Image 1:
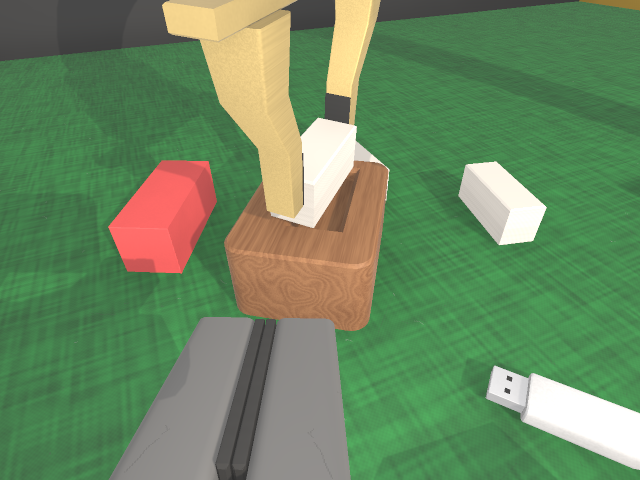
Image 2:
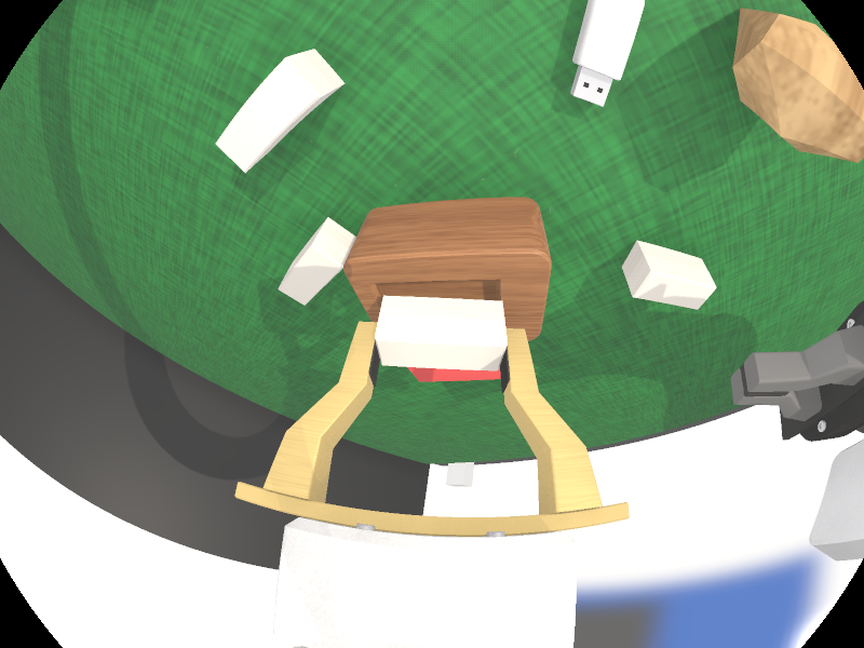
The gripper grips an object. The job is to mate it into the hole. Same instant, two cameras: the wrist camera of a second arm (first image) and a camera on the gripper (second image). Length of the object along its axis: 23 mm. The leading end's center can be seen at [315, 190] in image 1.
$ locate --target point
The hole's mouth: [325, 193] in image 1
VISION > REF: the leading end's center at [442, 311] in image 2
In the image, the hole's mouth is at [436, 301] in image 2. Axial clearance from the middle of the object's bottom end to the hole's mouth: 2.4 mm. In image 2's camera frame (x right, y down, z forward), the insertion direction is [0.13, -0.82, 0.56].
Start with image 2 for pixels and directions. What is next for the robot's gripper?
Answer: Swing the object's rear end 4° left and 4° to the far side, pivoting on its leading end. Roll it 11° counterclockwise, as seen from its rear end. Move the object 3.3 mm left and 3.7 mm to the near side. Then push it straight in.
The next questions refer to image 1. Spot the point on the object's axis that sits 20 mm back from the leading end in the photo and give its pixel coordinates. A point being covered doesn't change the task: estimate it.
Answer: [315, 152]
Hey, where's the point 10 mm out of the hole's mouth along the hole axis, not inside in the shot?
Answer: [325, 174]
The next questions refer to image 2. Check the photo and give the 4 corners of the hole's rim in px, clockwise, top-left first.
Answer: [373, 286], [495, 283], [496, 315], [388, 316]
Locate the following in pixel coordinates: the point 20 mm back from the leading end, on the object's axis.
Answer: [440, 350]
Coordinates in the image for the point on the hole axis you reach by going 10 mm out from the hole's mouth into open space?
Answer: [433, 320]
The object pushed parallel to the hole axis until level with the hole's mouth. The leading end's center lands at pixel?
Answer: [443, 307]
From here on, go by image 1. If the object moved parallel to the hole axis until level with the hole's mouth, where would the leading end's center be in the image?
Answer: [315, 195]
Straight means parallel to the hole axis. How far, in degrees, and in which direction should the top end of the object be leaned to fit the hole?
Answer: 2° to the left
